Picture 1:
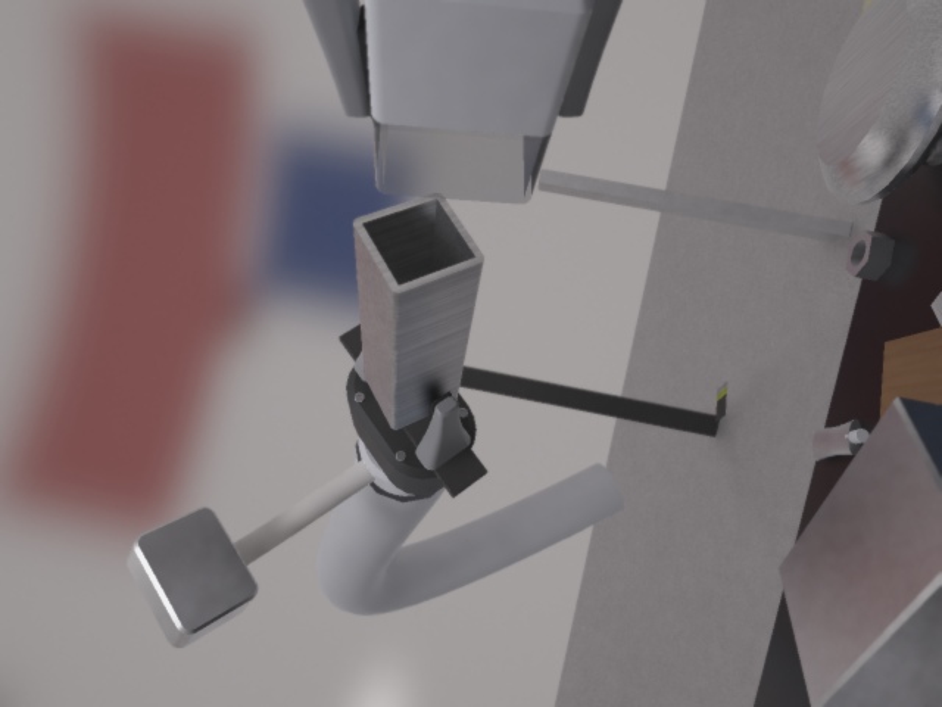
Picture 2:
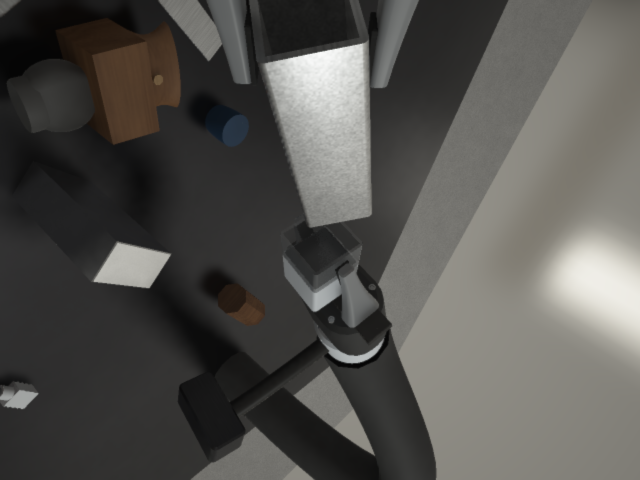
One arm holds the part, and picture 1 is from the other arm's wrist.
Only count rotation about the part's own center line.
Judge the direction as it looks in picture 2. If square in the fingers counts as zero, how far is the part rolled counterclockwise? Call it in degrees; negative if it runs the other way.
9
